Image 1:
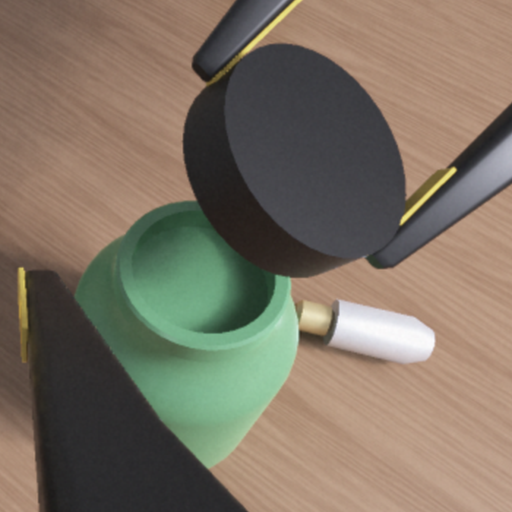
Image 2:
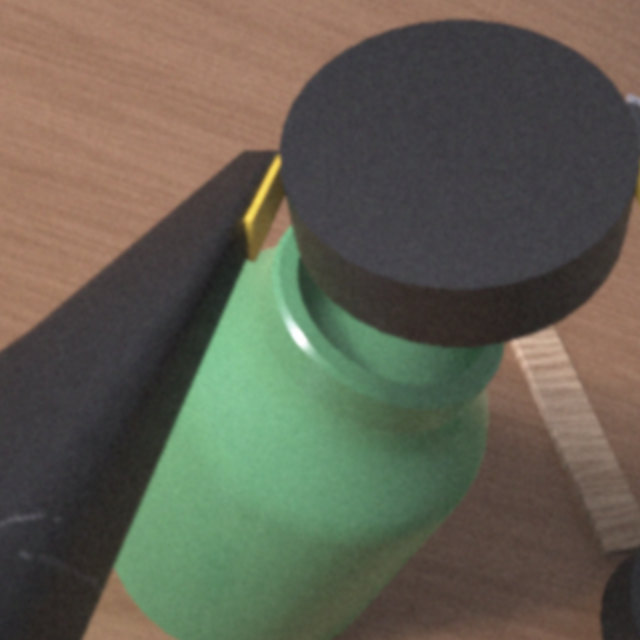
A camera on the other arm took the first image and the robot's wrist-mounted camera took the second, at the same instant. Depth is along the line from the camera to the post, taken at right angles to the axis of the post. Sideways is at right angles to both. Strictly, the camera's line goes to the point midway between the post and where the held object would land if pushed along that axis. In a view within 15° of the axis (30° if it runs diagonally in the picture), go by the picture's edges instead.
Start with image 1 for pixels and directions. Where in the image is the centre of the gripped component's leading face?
(272, 173)

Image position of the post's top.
(203, 269)

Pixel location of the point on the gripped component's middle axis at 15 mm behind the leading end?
(317, 147)

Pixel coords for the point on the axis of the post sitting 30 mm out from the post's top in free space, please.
(226, 210)

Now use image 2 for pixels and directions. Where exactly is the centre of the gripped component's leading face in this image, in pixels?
(459, 201)

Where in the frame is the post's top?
(395, 294)

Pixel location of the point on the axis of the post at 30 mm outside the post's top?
(463, 192)

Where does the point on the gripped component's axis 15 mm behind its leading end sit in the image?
(459, 140)

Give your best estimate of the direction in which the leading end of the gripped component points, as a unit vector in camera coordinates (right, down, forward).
[0.00, 0.67, 0.74]

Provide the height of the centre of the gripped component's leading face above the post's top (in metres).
0.037 m

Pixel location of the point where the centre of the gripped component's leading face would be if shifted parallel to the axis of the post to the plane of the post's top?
(372, 333)

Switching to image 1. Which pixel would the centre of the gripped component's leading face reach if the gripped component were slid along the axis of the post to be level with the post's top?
(237, 251)

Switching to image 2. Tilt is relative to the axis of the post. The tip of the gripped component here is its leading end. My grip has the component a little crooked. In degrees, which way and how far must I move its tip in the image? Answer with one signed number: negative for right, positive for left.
20°

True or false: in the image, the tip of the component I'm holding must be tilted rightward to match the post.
False

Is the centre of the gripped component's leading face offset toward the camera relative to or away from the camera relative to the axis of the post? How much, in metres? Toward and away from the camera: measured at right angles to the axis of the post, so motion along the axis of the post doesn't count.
toward, 0.012 m

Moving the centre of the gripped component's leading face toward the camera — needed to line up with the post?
no

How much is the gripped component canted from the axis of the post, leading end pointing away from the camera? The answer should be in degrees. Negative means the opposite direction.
19

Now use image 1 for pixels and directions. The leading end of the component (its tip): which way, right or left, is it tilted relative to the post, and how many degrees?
Left, 27°
